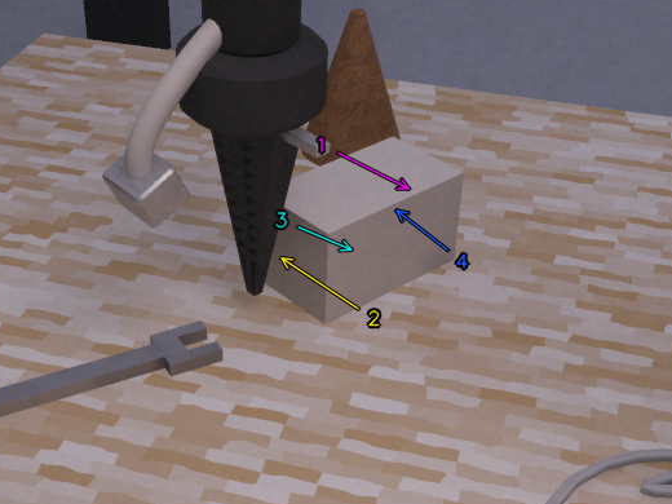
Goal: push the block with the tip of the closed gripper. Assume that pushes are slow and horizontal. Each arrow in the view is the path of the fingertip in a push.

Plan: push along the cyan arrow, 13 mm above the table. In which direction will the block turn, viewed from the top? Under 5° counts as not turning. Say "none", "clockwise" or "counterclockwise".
none
